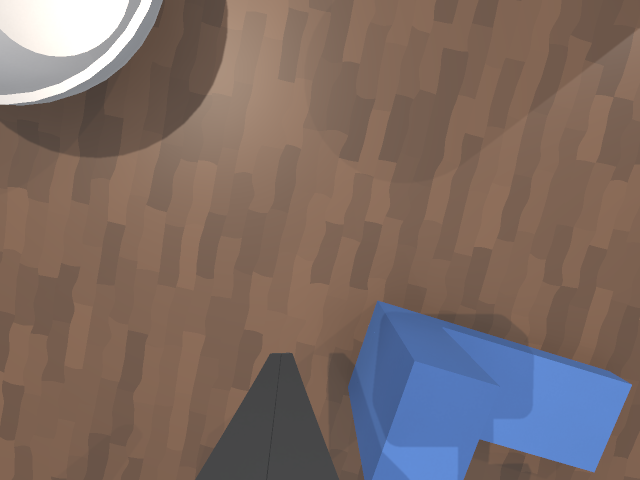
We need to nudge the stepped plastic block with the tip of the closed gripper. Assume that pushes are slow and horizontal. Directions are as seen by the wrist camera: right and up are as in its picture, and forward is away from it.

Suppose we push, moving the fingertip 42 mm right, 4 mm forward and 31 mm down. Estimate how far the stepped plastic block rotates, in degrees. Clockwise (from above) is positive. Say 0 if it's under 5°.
-12

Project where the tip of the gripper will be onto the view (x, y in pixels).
(419, 458)

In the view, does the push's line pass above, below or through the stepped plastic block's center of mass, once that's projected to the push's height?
Below it
